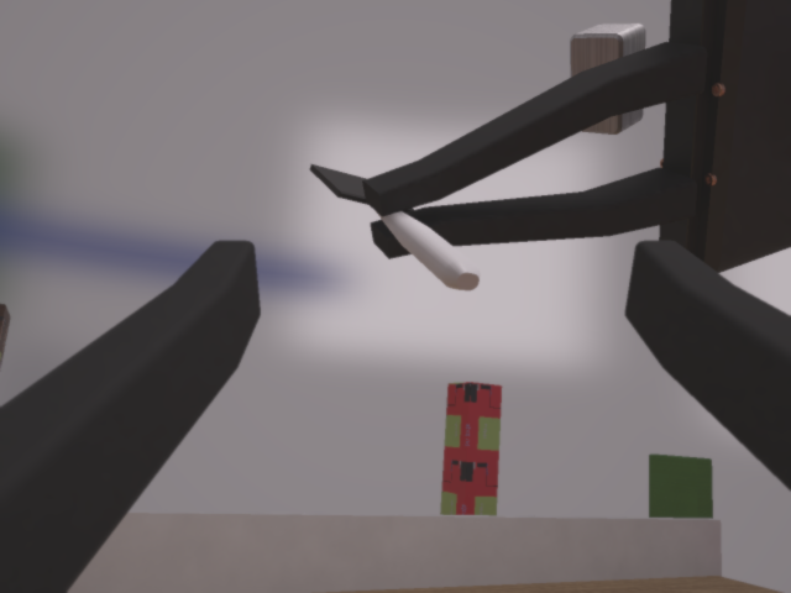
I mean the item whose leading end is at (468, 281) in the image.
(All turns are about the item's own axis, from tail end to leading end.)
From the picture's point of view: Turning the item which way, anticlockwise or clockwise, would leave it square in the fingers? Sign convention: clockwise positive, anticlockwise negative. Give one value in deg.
-29
